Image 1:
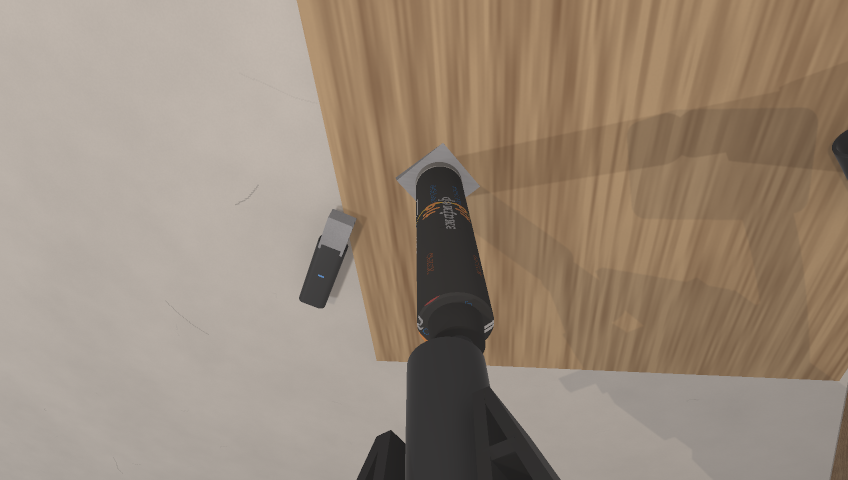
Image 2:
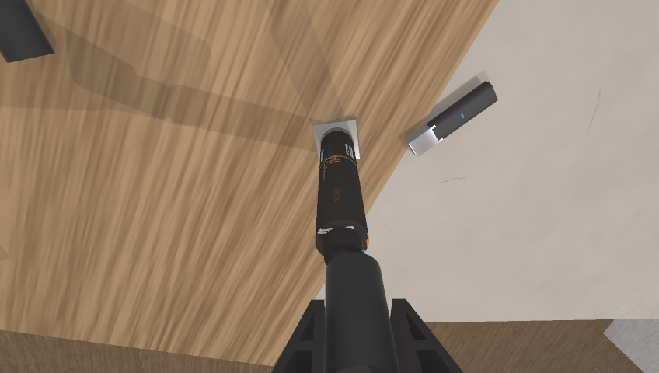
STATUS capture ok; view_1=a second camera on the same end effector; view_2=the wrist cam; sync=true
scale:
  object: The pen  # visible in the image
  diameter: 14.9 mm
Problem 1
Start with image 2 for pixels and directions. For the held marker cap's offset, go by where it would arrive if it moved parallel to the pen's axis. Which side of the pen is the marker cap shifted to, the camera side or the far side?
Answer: The far side, 1.4 mm.

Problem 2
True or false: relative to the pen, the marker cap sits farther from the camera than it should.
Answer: True

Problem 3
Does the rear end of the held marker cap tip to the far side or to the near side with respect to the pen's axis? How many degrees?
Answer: 0.0°

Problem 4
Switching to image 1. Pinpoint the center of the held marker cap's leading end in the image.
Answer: (446, 366)

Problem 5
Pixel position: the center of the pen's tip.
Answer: (460, 363)

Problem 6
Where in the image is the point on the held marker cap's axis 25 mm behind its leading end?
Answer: (454, 461)

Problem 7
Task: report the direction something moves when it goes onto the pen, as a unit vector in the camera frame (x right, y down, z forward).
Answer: [-0.01, -0.49, 0.87]

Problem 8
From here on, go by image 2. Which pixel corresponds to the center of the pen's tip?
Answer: (343, 269)

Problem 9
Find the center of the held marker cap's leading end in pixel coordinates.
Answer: (353, 272)

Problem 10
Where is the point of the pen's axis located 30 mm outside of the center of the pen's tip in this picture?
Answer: (347, 354)

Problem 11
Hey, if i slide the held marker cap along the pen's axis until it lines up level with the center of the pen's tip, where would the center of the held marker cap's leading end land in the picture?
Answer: (353, 272)

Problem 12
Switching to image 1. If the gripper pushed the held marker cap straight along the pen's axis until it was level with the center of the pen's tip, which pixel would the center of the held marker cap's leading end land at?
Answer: (446, 365)
